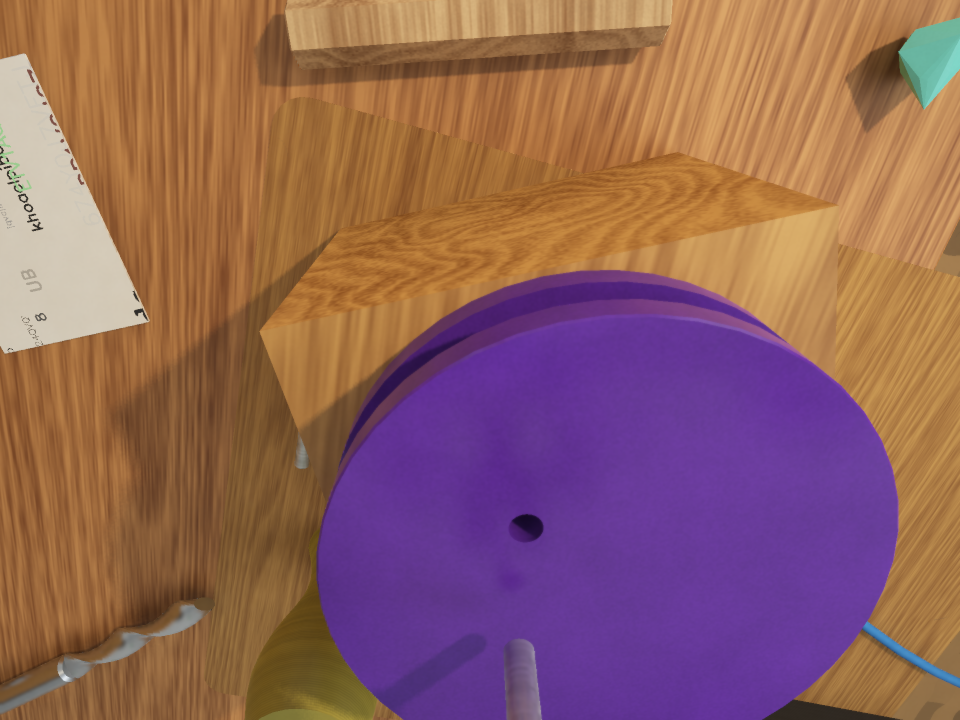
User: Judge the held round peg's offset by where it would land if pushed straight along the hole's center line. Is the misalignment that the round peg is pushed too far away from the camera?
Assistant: Yes
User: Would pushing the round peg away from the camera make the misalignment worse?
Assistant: Yes
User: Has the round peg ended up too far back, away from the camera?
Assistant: Yes
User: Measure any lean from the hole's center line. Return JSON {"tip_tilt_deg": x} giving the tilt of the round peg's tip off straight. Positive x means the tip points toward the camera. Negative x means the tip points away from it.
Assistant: {"tip_tilt_deg": -4}
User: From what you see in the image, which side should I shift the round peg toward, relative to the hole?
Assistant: The right
